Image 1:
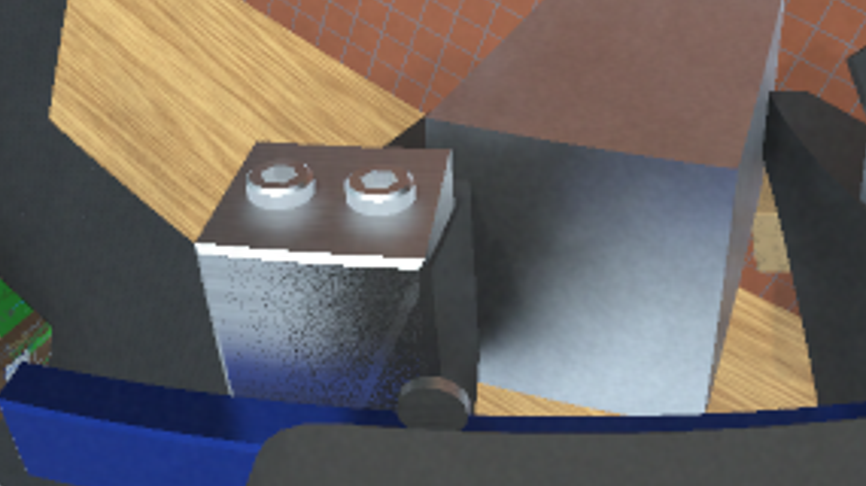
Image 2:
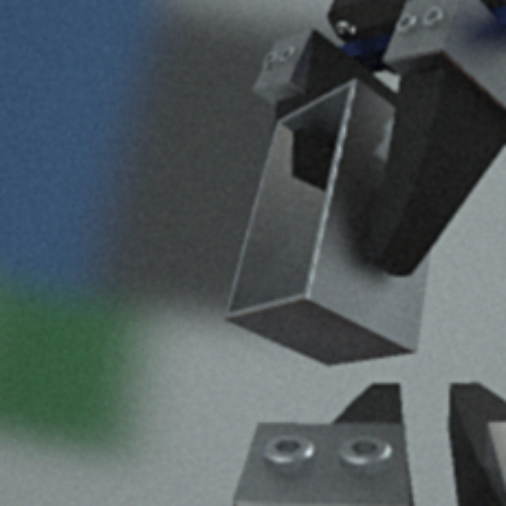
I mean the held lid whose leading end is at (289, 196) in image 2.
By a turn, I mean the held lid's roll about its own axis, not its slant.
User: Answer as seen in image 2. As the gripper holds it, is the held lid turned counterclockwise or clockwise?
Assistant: Counterclockwise
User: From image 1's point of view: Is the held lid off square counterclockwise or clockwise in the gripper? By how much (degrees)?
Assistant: Clockwise, 16 degrees
